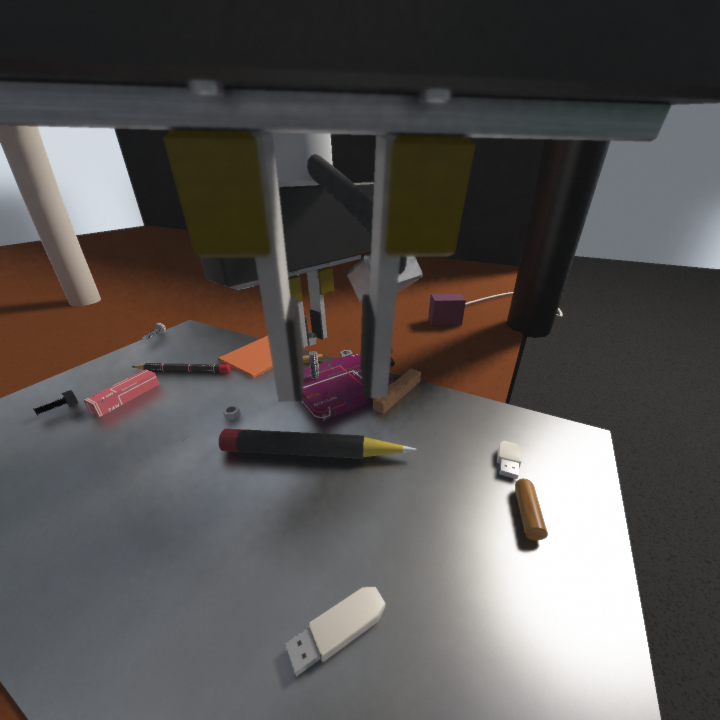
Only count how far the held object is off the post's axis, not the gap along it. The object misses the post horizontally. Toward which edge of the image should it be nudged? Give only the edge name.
right
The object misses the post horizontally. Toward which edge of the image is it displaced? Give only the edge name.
left
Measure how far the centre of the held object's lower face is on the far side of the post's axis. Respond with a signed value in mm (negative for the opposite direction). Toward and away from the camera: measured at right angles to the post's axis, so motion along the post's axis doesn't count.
-4
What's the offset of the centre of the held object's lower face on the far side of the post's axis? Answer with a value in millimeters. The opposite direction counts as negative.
-4
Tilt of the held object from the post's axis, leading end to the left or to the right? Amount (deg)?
Left, 3.7 deg
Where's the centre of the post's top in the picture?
(313, 352)
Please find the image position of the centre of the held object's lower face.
(309, 342)
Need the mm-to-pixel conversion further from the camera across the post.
0.5
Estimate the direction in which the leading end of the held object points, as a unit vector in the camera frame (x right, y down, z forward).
[-0.06, 0.86, 0.50]
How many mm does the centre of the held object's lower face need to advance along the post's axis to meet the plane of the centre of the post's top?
13 mm
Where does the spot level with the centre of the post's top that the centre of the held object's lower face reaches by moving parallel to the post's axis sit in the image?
(310, 354)
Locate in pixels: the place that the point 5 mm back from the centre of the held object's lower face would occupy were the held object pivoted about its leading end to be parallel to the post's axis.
(308, 337)
